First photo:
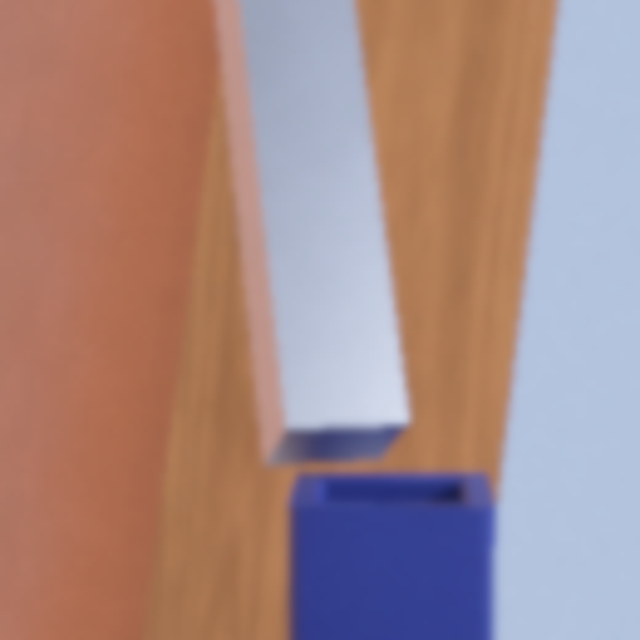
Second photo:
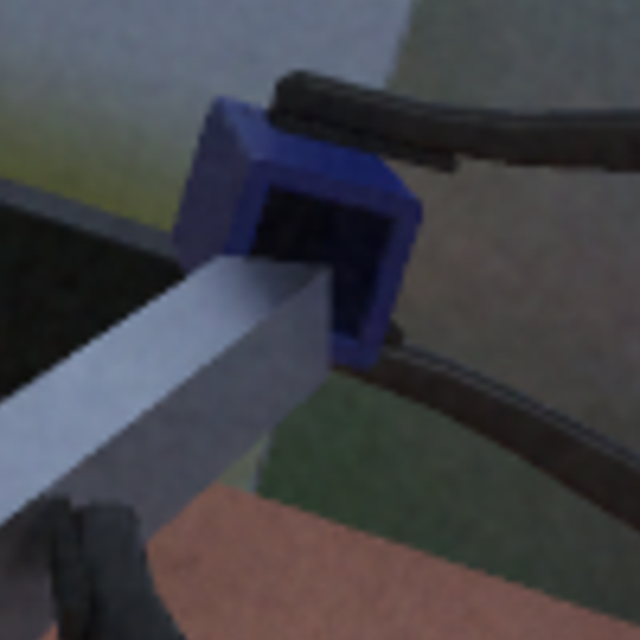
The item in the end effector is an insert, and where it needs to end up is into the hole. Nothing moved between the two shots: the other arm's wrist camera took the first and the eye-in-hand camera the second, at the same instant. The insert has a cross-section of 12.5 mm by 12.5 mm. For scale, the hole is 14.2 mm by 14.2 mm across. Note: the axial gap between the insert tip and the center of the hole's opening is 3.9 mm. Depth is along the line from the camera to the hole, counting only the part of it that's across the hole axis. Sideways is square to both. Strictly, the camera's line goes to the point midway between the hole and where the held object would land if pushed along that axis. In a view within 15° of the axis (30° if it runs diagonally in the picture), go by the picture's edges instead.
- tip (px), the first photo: [334, 445]
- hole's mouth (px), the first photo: [392, 488]
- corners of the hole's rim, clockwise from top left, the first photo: [323, 476], [460, 476], [465, 502], [318, 501]
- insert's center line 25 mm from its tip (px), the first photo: [308, 220]
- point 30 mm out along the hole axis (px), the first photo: [393, 187]
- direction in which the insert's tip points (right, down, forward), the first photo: [0.11, 0.95, -0.29]
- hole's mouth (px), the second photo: [313, 264]
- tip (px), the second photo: [274, 316]
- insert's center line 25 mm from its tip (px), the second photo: [194, 379]
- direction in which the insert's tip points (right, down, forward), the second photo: [0.44, -0.21, 0.87]
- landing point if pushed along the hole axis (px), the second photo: [269, 306]
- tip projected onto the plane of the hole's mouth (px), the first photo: [334, 482]
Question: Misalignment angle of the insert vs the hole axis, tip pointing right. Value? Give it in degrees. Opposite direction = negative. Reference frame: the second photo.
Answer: 23
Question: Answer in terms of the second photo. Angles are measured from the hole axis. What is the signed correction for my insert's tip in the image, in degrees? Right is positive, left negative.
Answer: -23°
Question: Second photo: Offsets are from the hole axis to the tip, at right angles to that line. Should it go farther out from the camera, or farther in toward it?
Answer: Farther in toward the camera, 1.7 mm.
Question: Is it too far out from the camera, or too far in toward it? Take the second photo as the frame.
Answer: Too far out from the camera, 1.7 mm.
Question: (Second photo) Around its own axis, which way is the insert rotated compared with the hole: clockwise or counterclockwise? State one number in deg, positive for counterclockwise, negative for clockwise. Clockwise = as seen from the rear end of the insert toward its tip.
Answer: 16
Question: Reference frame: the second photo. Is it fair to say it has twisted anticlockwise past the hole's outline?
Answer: Yes
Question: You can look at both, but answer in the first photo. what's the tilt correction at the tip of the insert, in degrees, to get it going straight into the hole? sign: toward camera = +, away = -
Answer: -26°
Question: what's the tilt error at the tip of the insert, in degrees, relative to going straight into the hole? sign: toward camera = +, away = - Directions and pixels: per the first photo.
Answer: +26°
